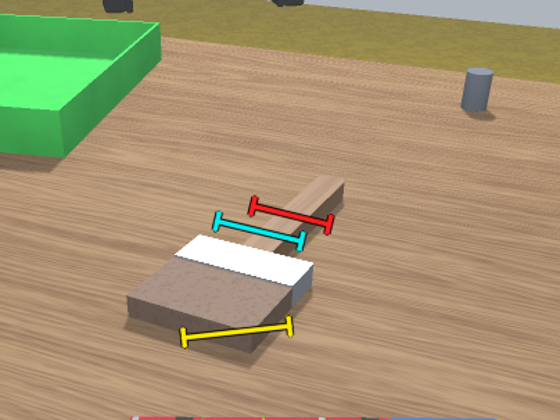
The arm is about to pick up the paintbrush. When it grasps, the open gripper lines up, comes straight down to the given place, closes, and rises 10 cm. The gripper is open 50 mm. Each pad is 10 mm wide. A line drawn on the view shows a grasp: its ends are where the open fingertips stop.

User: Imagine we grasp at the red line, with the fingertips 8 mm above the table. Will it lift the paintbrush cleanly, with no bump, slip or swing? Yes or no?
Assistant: Yes
